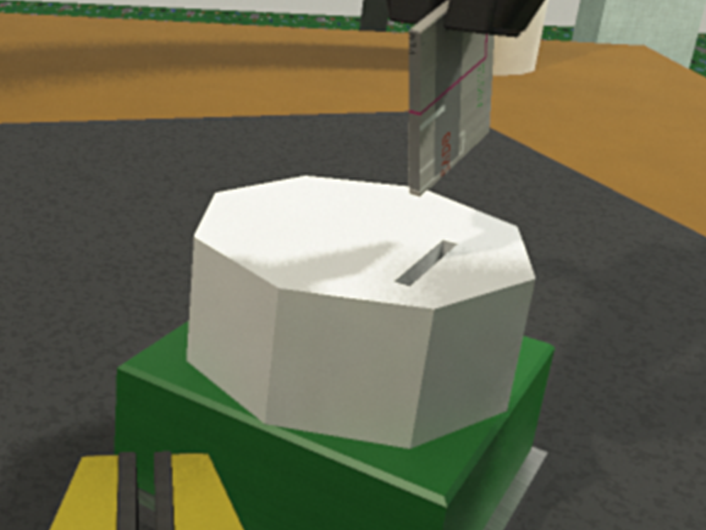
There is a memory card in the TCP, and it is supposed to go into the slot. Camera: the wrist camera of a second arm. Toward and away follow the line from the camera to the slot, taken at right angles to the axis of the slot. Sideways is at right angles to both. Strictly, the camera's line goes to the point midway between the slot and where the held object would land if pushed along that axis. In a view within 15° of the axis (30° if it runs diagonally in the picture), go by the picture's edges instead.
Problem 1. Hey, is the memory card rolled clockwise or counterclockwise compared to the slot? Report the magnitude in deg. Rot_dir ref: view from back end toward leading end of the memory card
clockwise, 9°
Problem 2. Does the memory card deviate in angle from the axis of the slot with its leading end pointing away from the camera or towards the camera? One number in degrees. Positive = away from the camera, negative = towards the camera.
18
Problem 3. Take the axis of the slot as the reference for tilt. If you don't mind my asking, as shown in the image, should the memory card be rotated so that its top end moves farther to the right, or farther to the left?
Its top end should move 6° farther to the right.
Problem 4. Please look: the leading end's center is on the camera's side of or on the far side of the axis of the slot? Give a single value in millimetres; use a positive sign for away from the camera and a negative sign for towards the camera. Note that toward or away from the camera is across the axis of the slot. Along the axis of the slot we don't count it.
5.7
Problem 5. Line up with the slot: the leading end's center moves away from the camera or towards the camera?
towards
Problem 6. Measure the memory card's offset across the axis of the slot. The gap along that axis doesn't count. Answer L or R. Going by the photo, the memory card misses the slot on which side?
R
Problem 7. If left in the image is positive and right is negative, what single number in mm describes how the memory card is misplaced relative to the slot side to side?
-1.1 mm
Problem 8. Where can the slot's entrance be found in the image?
[427, 261]
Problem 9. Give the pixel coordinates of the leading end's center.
[450, 162]
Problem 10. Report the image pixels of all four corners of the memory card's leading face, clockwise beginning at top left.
[409, 194], [478, 129], [489, 132], [420, 198]
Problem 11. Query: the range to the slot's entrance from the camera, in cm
18.1 cm
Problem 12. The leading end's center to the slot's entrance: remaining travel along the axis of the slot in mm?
17.6 mm
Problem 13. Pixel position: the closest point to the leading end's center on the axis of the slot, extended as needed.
[442, 171]
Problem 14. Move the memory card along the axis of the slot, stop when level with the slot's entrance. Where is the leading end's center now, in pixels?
[435, 251]
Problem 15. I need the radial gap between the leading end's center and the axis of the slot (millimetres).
5.8 mm
